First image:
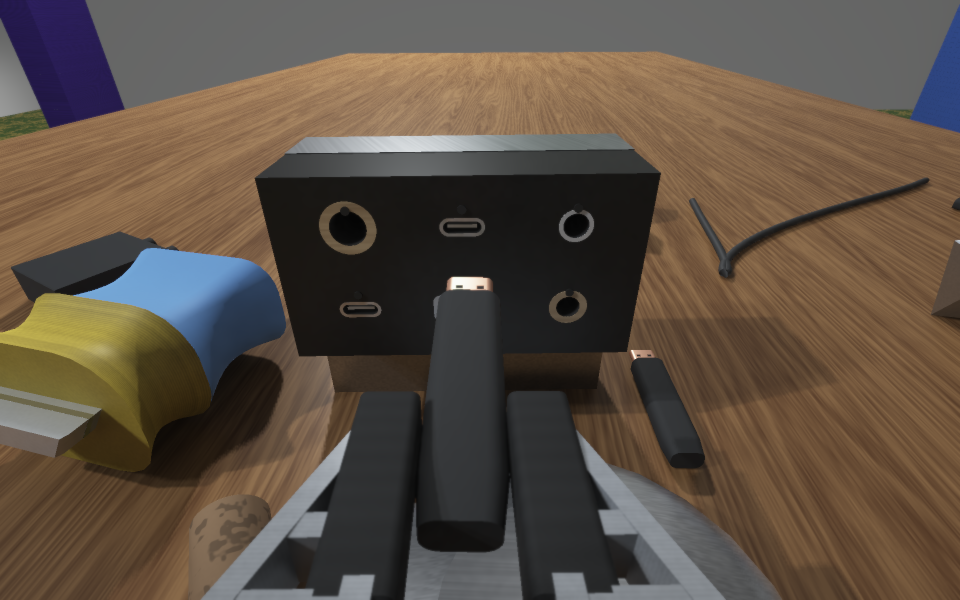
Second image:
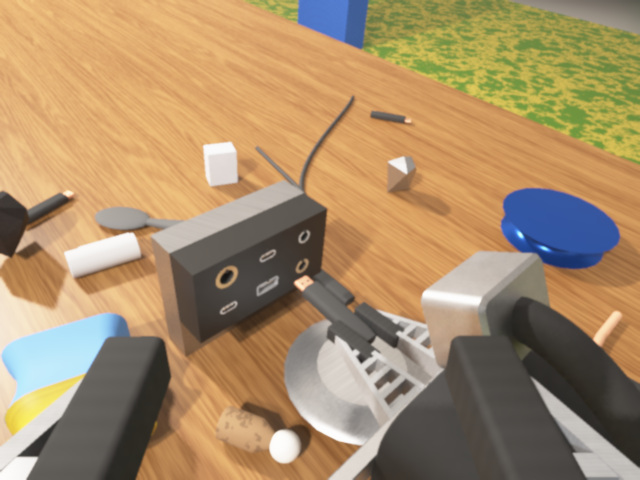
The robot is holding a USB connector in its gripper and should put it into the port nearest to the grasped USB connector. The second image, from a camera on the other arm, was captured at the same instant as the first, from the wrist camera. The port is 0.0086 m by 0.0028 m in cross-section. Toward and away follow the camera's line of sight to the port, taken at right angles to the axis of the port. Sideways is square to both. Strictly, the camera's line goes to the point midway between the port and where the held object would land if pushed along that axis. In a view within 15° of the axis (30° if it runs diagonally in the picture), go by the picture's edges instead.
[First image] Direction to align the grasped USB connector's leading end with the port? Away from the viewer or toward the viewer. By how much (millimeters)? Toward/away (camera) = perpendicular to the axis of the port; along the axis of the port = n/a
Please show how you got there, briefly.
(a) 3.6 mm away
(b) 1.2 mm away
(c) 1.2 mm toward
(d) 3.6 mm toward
The first image: tip at [470, 282], port at [462, 227]
The second image: tip at [300, 279], port at [267, 255]
Let g be the gap along the axis, d the offset away from the first image's camera, and s the offset to the right in the first image
s ≈ 1.8 mm
In the first image it looks 9.9 mm out along the axis: 0.38 g + 0.92 d - 0.02 s = 9.9
In the second image it looks 20.0 mm out along the axis: 0.81 g + 0.46 d + 0.37 s = 20.0
Solving: g = 23.2 mm, d = 1.2 mm
So: c
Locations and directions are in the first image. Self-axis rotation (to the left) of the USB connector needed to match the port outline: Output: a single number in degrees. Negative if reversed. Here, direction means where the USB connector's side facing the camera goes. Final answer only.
1
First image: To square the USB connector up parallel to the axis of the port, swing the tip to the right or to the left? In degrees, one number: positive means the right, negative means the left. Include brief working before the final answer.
Tip at [470, 282]
30 mm back along its center line: [465, 408]
If it were straight, that would be at [470, 396]
The difference has a component of 4.4 px to the left
At about 7.74 px/mm, that's 4.4 / 7.74 = 0.6 mm
Its rear end leans asin(0.6 / 30) = 1° that way, so its tip points to the right
So: -1
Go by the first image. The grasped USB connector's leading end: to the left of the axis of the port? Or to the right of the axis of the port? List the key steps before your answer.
Tip at [470, 282], port at [462, 227]
Gap along the axis ≈ 23.3 mm
Pushed straight in, it lands at [470, 232]
Its miss has a component of 8.0 px to the right
Scale that way ≈ 4.47 px/mm
Offset = 8.0 / 4.47 = 1.8 mm
So: Right
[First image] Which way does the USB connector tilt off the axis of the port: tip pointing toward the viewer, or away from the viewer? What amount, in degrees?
4° toward
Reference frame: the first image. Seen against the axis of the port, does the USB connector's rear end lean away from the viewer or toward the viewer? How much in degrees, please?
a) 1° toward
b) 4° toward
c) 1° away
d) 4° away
d
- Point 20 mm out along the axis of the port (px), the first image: [460, 268]
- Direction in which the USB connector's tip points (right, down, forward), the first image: [0.01, -0.57, 0.82]
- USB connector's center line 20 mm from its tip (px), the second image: [328, 304]
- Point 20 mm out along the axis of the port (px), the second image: [293, 276]
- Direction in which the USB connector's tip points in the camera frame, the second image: [-0.67, -0.55, 0.50]
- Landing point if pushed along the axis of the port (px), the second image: [270, 256]
